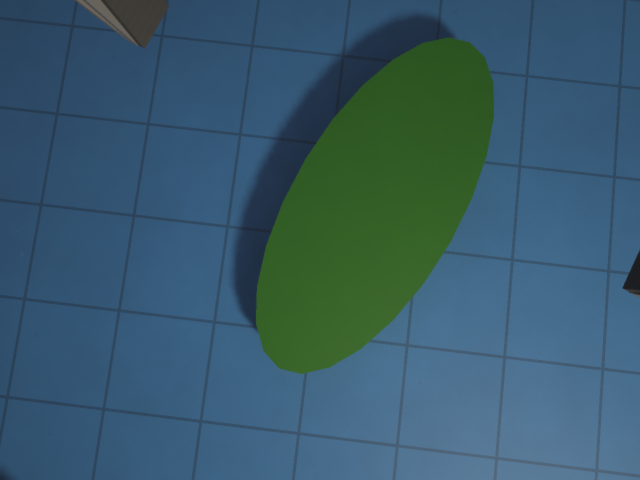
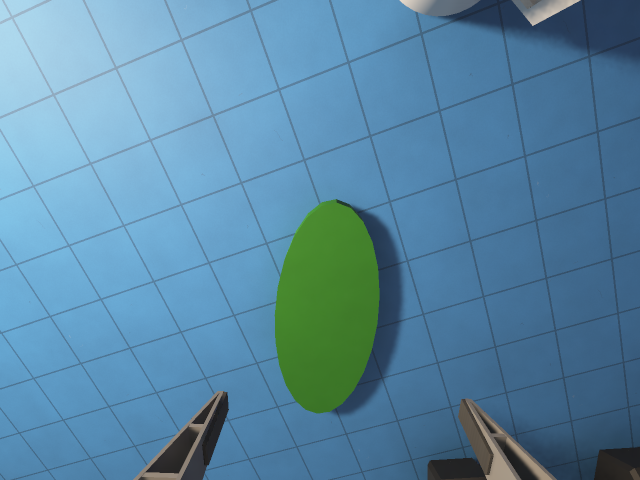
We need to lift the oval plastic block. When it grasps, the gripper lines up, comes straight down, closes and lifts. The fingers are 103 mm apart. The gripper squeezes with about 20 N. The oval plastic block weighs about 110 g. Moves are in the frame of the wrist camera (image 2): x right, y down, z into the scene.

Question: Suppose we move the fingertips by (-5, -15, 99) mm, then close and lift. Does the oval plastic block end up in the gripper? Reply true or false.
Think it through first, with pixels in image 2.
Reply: Open fingertips: (257, 316) and (397, 320)
Their height above the table: 4 mm
Way in: clear.
The fingers overlap it by 9 mm from their tips.
Width at the pads: 72 mm
Once gripped, the pads press on it head-on.
Weight: about 110 g
Center of mass: (326, 314), 5 mm horizontally from the middle of where it's gripped
The pads can hold that.
Answer: true

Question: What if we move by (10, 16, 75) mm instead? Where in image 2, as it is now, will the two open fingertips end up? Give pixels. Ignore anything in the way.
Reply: (274, 370) and (428, 375)

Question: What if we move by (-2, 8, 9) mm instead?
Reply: (228, 407) and (446, 414)

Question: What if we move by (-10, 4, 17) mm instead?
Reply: (217, 391) and (425, 398)

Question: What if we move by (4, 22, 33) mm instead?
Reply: (251, 411) and (441, 417)
